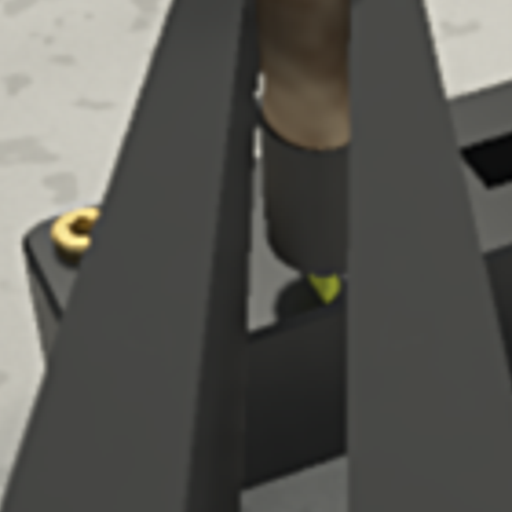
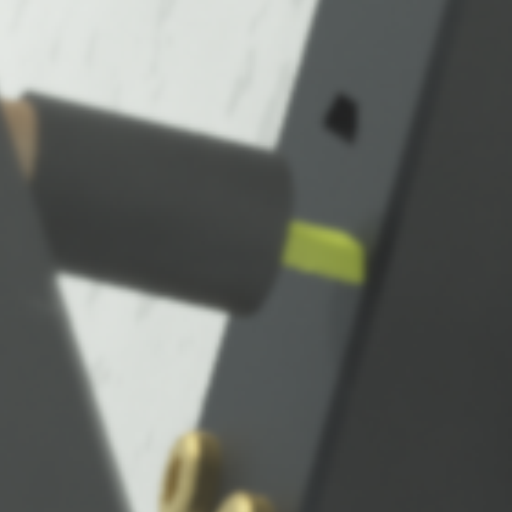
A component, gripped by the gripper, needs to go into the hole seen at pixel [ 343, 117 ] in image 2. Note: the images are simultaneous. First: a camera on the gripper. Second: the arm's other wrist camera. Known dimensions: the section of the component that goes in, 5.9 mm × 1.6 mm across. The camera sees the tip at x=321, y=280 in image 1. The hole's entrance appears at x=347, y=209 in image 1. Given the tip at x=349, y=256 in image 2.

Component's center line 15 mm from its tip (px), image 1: x=313, y=144
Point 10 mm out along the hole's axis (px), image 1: x=343, y=121
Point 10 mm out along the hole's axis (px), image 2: x=167, y=72
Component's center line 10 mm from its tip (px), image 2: x=165, y=211
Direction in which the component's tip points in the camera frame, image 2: [0.96, 0.24, 0.18]
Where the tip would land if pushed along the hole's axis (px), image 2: x=352, y=256
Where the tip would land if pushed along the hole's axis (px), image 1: x=321, y=281
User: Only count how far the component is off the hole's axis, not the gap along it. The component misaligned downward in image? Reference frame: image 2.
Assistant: Yes
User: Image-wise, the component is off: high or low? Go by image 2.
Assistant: Low
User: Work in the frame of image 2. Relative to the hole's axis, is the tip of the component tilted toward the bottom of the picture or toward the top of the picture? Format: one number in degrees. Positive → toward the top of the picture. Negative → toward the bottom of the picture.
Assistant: 0
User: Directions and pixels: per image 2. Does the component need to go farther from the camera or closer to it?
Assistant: Farther from the camera, by 7 mm.
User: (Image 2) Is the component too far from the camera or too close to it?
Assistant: Too close to the camera, by 7 mm.
